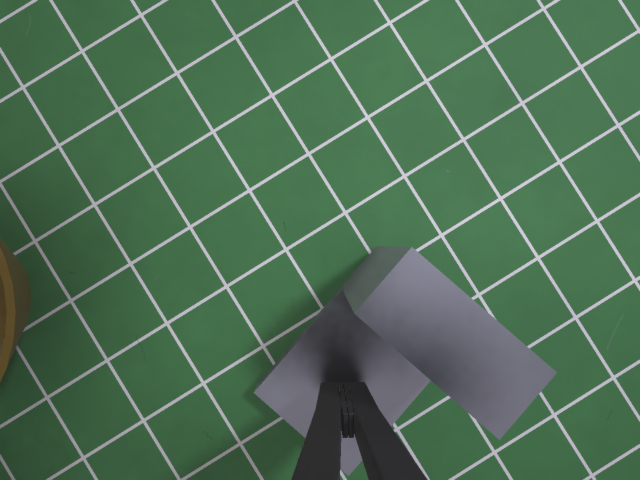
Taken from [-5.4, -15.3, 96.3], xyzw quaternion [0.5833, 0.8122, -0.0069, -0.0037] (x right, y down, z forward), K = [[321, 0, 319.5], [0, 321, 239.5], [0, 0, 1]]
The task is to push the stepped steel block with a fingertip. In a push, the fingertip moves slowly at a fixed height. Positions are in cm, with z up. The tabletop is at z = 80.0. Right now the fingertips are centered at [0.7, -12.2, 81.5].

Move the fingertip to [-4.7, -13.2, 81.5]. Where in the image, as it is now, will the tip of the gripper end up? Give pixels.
[358, 272]

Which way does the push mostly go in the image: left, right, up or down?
up

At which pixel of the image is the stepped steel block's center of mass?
[398, 337]

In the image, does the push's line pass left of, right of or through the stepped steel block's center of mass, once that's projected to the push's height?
Left of it

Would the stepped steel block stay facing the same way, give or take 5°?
No
